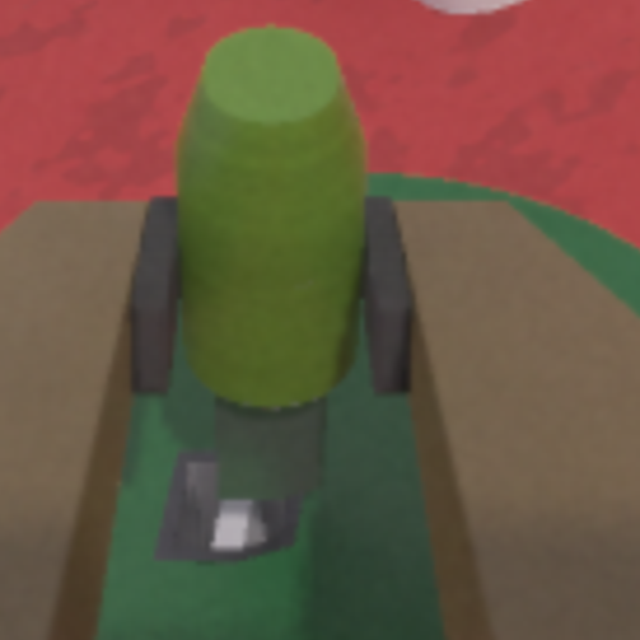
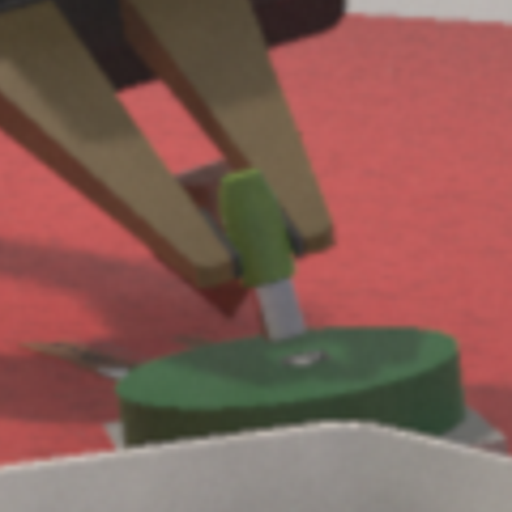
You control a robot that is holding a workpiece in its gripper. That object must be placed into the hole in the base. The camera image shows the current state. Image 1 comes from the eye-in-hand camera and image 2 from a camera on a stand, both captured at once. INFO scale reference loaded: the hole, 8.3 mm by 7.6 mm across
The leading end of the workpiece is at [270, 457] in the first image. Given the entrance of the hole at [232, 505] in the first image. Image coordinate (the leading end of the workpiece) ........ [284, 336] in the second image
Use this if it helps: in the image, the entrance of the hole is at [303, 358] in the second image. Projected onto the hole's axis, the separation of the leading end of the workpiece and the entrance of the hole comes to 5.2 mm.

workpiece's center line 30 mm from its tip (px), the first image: [270, 131]
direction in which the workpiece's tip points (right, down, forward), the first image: [0.00, 0.72, 0.70]
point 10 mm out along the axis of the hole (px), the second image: [297, 311]
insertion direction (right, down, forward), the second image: [0.13, 0.97, 0.22]
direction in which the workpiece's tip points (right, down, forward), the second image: [0.26, 0.95, 0.18]
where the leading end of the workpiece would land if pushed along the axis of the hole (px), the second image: [287, 360]
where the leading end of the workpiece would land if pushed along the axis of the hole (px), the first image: [279, 507]
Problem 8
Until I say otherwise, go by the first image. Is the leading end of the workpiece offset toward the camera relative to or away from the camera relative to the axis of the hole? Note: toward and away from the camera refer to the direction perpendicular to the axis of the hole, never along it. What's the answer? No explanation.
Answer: toward
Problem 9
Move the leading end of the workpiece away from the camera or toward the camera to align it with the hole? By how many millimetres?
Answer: away, 1.0 mm
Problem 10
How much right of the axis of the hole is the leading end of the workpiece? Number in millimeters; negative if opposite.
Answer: 3.2
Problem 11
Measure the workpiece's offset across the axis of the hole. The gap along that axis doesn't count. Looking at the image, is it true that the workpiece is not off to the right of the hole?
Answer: No
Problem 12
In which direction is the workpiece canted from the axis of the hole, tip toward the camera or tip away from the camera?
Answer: away
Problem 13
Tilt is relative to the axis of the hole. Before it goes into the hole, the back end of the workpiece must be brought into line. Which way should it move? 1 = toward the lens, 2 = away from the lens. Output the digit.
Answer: 2
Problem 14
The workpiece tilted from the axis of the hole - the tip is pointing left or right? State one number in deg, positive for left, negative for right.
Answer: 6.0
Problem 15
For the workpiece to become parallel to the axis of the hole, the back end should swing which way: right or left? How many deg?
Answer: left, 6.0°
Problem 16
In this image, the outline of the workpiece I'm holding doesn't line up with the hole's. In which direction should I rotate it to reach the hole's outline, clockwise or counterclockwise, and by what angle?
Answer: Clockwise, 7.4°.
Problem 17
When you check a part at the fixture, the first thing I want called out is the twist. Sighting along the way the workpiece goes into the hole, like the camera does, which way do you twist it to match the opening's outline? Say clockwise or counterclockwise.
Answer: clockwise
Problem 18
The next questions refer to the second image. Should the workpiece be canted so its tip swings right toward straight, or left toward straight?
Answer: Left
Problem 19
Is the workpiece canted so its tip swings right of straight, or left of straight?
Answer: Right
